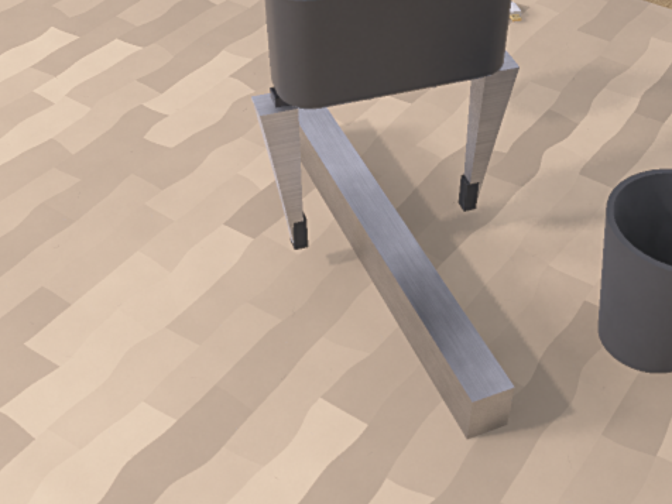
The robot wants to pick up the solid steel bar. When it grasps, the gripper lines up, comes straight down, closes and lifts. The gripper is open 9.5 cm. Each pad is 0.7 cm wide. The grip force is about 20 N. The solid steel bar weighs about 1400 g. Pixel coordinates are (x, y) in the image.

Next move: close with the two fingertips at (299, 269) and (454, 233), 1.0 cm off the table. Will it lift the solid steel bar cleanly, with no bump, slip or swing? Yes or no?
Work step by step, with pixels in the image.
Way in: clear.
The fingers overlap it by 2.1 cm from their tips.
Width at the pads: 2.3 cm
Once gripped, the pads press on it head-on.
Weight: about 1400 g
Center of mass: (382, 243), 0.1 cm horizontally from the middle of where it's gripped
The pads can hold that.
Answer: Yes
